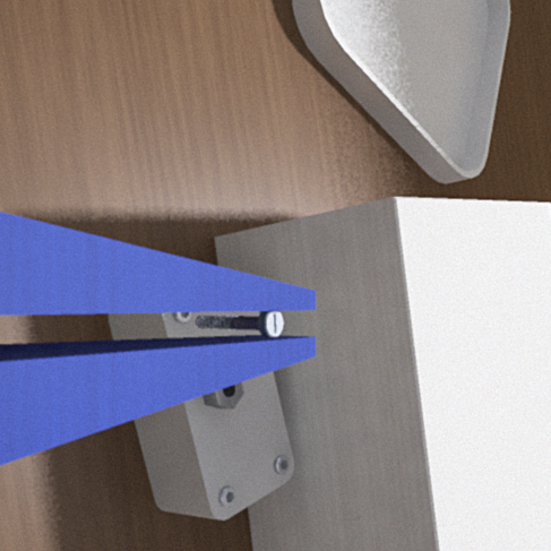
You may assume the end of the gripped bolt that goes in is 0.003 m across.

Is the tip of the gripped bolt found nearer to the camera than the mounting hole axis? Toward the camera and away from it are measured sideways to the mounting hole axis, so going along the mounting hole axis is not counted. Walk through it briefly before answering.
Leading end at [199, 322], mounting hole at [229, 388]
Gap along the axis ≈ 11.2 mm
Pushed straight in, it lands at [168, 325]
Its miss has a component of 56.9 px nearer to the camera
Scale that way ≈ 3.23 px/mm
Offset = 56.9 / 3.23 = 17.6 mm
Final answer: yes

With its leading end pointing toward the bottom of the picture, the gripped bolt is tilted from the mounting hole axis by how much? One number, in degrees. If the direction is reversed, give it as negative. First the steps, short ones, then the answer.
Leading end at [199, 322]
20 mm back along its center line: [267, 323]
If it were straight, that would be at [263, 314]
The difference has a component of 8.4 px toward the bottom of the picture
At about 4.9 px/mm, that's 8.4 / 4.9 = 1.7 mm
Its back end leans asin(1.7 / 20) = 5° that way, so its leading end points toward the top of the picture
Final answer: -5

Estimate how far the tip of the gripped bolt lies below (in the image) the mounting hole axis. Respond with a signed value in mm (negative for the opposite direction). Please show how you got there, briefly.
Leading end at [199, 322], mounting hole at [229, 388]
Gap along the axis ≈ 11.2 mm
Pushed straight in, it lands at [168, 325]
Its miss has a component of 66.7 px toward the top of the picture
Scale that way ≈ 4.18 px/mm
Offset = 66.7 / 4.18 = 16.0 mm
Final answer: -16.0

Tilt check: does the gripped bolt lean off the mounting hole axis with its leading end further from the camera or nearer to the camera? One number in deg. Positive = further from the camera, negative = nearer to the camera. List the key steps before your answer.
If it were straight, the gripped bolt would be seen about 40° from end-on
It's seen about 43° from end-on
Its back end leans 43 - 40 = 3° further from the camera, so its leading end points nearer to the camera
Final answer: -3

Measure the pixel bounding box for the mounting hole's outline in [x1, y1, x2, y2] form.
[222, 379, 235, 397]

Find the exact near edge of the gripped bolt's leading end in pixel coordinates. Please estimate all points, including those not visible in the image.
[194, 322]

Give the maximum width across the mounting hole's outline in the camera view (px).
18 px

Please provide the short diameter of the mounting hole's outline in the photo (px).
13 px

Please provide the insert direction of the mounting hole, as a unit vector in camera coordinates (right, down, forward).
[-0.73, 0.09, 0.68]

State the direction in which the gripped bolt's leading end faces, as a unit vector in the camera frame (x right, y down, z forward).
[-0.77, 0.00, 0.64]

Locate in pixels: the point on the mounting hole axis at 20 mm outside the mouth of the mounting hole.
[287, 387]

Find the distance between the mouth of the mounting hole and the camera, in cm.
18.7 cm

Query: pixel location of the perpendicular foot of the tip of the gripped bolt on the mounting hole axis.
[260, 388]
